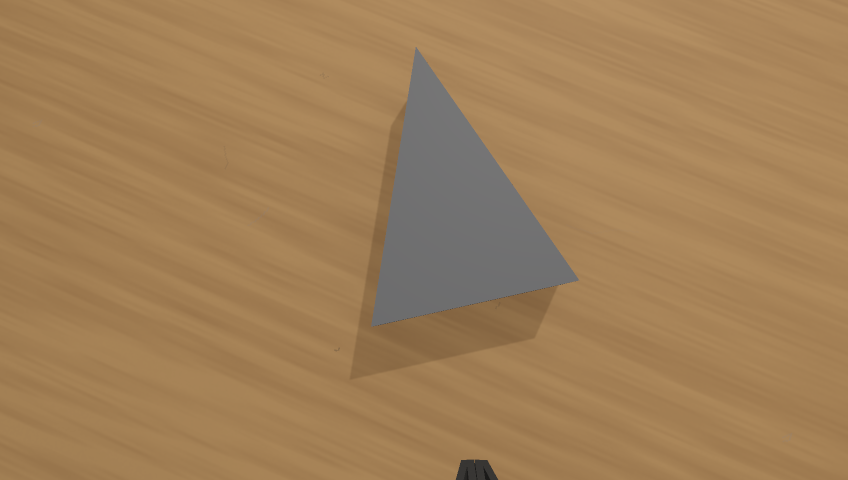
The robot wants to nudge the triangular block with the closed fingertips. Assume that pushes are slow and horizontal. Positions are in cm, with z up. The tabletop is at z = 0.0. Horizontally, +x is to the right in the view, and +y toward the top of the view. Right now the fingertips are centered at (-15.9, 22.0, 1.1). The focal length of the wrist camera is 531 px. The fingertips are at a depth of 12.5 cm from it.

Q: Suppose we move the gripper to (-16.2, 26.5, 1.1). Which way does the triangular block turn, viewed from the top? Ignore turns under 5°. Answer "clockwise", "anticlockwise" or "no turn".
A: no turn

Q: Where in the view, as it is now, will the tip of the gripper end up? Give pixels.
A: (457, 276)

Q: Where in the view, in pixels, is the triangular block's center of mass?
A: (452, 221)
